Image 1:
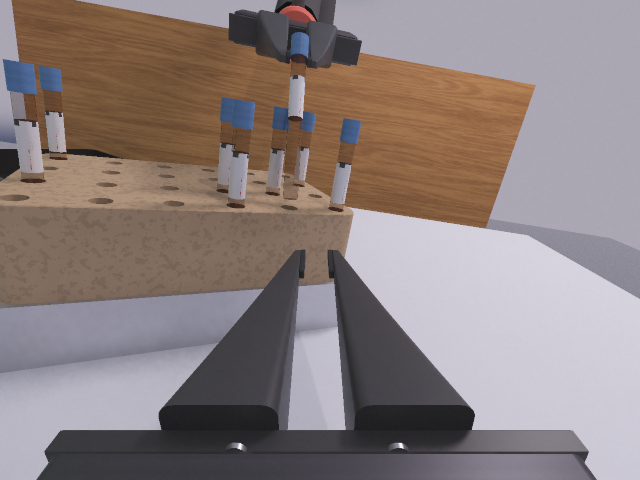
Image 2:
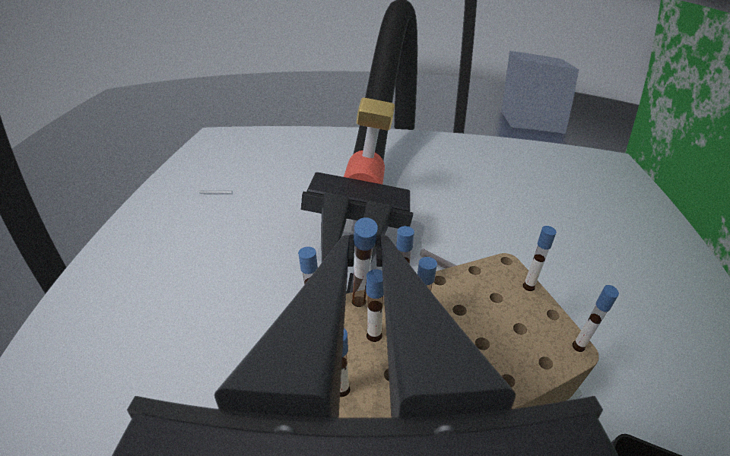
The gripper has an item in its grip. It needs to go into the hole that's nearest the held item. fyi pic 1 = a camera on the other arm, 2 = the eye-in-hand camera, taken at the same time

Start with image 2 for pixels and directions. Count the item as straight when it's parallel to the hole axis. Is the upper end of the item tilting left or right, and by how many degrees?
Right, 2 degrees
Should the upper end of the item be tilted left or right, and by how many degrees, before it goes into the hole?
Left, 2 degrees
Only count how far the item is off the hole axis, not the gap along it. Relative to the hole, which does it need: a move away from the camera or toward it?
away
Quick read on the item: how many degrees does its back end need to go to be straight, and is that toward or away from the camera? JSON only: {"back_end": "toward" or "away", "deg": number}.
{"back_end": "away", "deg": 22}
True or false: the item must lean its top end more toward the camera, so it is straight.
False
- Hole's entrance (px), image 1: [289, 207]
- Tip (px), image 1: [290, 198]
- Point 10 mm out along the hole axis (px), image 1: [291, 191]
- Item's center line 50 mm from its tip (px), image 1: [295, 115]
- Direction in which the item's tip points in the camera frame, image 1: [-0.06, 1.00, -0.02]
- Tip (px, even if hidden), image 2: [358, 300]
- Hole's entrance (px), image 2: [358, 301]
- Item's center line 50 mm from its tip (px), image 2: [361, 270]
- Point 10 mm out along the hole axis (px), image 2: [358, 291]
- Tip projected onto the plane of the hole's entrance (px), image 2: [358, 304]
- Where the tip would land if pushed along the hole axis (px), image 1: [289, 206]
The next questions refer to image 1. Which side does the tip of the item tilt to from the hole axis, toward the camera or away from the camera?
Toward
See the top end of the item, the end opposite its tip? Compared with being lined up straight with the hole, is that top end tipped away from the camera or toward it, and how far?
Away from the camera, 22 degrees.
